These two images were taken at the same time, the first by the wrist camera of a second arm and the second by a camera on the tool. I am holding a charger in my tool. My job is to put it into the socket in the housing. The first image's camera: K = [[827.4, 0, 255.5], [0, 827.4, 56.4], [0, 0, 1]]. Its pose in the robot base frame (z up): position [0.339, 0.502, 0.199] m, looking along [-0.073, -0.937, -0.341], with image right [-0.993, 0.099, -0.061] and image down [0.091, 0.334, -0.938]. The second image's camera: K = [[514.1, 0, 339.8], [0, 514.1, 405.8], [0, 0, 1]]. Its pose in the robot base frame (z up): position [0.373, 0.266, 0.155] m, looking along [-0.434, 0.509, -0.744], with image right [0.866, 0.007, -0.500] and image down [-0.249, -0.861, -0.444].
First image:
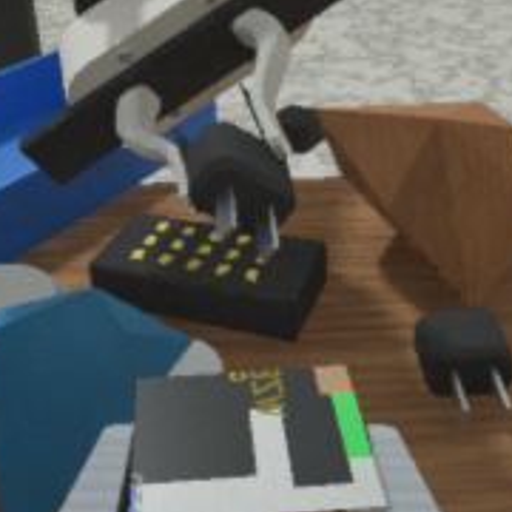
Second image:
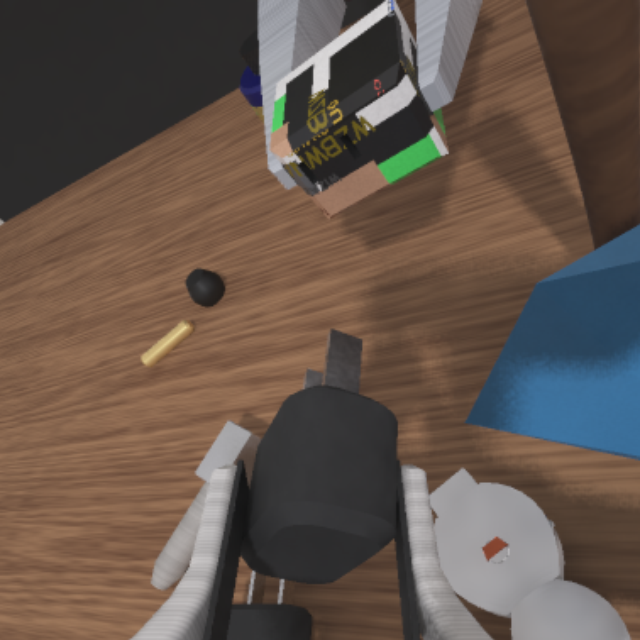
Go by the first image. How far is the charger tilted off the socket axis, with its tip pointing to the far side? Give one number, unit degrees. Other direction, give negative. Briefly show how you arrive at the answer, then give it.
Tip at [248, 244]
30 mm back along its center line: [239, 175]
If it were straight, that would be at [239, 187]
The difference has a component of 12.0 px to the near side
At about 3.19 px/mm, that's 12.0 / 3.19 = 3.8 mm
Its rear end leans asin(3.8 / 30) = 7° that way, so its tip points to the far side
Final answer: 7
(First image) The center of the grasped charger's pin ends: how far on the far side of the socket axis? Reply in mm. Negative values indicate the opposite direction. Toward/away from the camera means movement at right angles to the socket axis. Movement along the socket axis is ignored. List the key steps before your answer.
The first image: tip at [248, 244], socket at [277, 402]
The second image: tip at [332, 355], socket at [329, 160]
Let g be the gap along the axis, d the offset away from the first image's camera, and s the offset to the right in the first image
s ≈ -0.3 mm
In the first image it looks 36.7 mm out along the axis: 0.67 g - 0.74 d = 36.7
In the second image it looks 34.1 mm out along the axis: 0.57 g + 0.73 d + 0.38 s = 34.1
Solving: g = 57.2 mm, d = 2.2 mm
Final answer: 2.2
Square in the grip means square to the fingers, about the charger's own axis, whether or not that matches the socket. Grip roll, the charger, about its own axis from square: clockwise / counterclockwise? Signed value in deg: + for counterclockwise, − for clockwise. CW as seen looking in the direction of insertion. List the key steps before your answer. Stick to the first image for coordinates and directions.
Across its tip, its midline runs from [224, 232] to [272, 255]
Square in the fingers, that would run from [233, 225] to [264, 262]
So it's rolled about 23° clockwise
Final answer: -23
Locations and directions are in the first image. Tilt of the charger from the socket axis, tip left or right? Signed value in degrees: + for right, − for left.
-1
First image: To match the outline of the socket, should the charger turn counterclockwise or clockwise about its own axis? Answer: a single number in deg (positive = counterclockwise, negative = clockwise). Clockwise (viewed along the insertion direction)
-33
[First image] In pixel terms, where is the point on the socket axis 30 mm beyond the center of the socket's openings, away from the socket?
[260, 302]
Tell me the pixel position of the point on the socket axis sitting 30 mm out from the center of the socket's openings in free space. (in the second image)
[327, 247]
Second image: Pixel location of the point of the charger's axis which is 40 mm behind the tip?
[309, 557]
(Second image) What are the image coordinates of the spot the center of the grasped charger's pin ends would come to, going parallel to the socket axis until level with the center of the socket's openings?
[334, 167]
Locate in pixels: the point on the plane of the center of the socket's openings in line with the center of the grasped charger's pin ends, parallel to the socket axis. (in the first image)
[277, 412]
